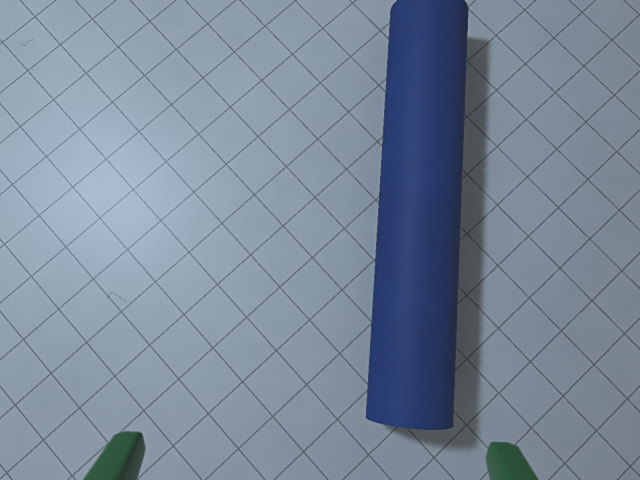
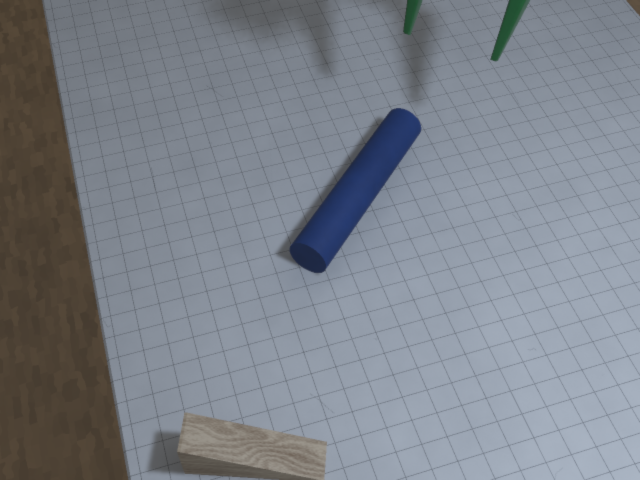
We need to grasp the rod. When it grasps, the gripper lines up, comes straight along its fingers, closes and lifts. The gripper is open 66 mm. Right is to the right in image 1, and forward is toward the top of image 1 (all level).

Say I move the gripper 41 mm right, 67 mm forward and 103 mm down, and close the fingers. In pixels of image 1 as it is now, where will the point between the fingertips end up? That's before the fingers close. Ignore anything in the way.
[419, 212]

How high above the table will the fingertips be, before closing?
20 mm

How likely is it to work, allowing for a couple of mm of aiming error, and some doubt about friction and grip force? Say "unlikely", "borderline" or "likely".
likely

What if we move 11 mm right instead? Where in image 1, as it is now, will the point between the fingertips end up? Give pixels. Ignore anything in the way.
[374, 446]

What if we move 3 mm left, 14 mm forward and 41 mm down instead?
[306, 359]
